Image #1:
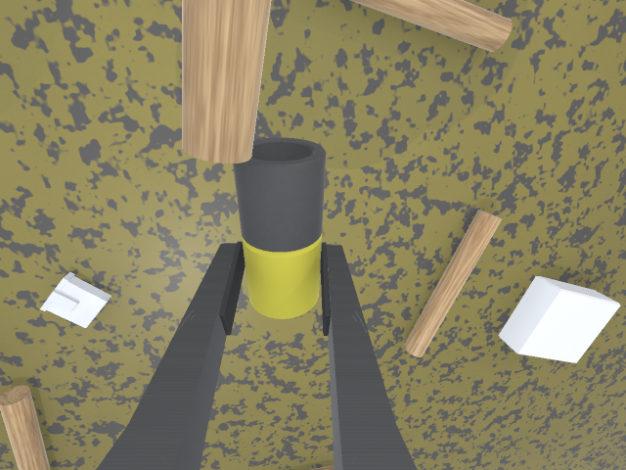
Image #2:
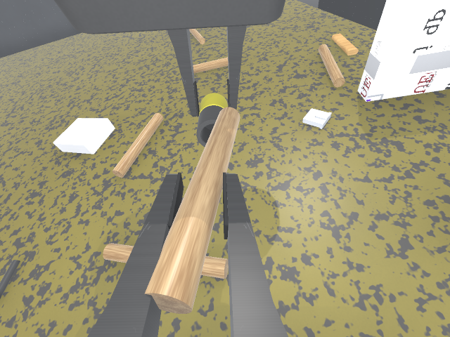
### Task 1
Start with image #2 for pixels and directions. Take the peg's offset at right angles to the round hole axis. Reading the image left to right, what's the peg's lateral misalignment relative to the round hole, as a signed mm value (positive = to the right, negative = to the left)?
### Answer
+8.4 mm
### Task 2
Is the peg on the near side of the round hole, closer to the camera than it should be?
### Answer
Yes
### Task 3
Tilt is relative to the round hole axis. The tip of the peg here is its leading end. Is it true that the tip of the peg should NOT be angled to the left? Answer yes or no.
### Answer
no
